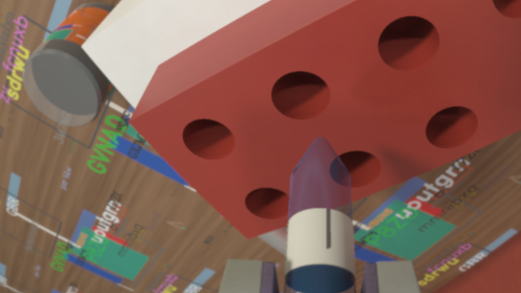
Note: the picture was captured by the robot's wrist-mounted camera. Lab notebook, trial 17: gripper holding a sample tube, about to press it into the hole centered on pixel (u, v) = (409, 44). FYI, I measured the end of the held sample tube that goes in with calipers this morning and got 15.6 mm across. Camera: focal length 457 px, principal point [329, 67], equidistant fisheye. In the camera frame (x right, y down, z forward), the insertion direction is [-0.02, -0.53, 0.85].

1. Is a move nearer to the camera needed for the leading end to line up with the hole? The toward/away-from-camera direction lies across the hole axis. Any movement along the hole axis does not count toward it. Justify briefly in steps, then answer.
Leading end at [321, 141], hole at [409, 44]
Gap along the axis ≈ 19.3 mm
Pushed straight in, it lands at [320, 101]
Its miss has a component of 43.1 px further from the camera
Scale that way ≈ 2.75 px/mm
Offset = 43.1 / 2.75 = 15.7 mm
So: Yes
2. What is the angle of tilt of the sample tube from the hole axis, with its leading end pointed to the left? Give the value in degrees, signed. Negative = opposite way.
-1
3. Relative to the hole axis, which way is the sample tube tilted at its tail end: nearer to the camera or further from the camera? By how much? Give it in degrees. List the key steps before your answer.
Leading end at [321, 141]
30 mm back along its center line: [320, 230]
If it were straight, that would be at [321, 224]
The difference has a component of 5.7 px further from the camera
At about 2.65 px/mm, that's 5.7 / 2.65 = 2.2 mm
Its tail end leans asin(2.2 / 30) = 4° that way, so its leading end points nearer to the camera
So: 4° further
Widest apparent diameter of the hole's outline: 63 px
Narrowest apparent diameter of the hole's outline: 54 px
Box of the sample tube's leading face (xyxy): [314, 136, 327, 146]
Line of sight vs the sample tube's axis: 45°
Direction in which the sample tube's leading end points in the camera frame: [-0.01, -0.59, 0.81]
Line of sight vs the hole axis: 31°
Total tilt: 4°
